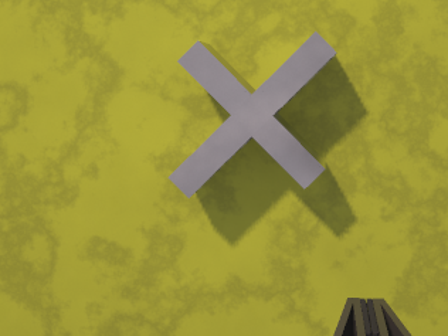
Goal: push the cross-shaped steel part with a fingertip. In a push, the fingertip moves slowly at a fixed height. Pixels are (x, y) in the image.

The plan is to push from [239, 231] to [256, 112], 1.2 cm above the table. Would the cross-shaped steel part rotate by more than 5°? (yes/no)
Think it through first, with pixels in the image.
In the image, it goes mostly up.
The center of mass is at [255, 113].
The push's line passes through the center of mass.
Pushing up, through the center of mass, slides it with almost no turn.
Answer: no
